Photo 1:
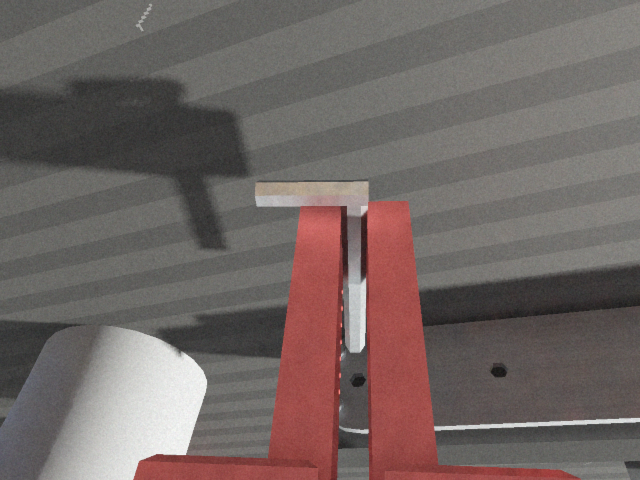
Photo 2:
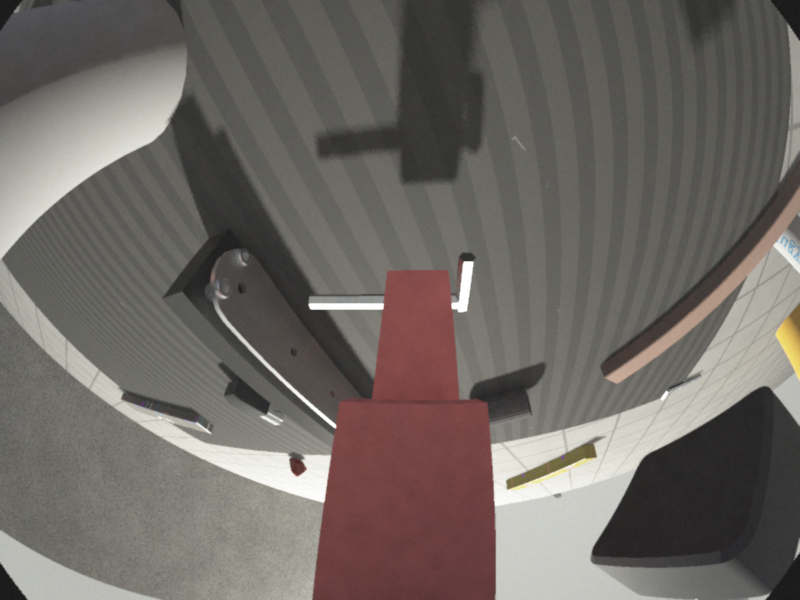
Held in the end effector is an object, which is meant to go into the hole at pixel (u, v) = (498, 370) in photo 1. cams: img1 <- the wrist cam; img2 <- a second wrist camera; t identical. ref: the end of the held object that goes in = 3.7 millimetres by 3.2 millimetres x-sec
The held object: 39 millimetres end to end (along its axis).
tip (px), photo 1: (355, 345)
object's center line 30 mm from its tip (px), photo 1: (354, 231)
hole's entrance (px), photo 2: (293, 351)
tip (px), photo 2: (310, 301)
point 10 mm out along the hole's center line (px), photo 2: (317, 348)
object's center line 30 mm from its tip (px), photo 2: (431, 301)
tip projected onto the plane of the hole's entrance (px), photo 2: (243, 315)
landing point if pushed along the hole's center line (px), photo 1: (379, 404)
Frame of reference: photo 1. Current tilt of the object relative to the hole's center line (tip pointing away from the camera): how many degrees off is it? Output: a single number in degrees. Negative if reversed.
2
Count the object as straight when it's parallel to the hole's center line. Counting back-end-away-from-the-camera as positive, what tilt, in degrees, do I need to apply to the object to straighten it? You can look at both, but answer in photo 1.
2 degrees
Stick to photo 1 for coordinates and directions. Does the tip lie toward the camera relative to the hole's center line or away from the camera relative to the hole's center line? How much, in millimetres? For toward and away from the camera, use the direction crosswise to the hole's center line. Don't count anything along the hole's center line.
toward, 4 mm
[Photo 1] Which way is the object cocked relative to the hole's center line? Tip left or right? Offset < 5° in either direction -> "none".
left
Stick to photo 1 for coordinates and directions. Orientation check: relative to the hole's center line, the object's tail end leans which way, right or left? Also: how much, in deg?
right, 13°
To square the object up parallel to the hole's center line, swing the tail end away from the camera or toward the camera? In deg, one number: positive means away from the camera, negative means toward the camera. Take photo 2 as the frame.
-9
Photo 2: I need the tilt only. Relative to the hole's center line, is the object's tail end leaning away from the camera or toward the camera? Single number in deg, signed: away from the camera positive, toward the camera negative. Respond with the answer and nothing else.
9
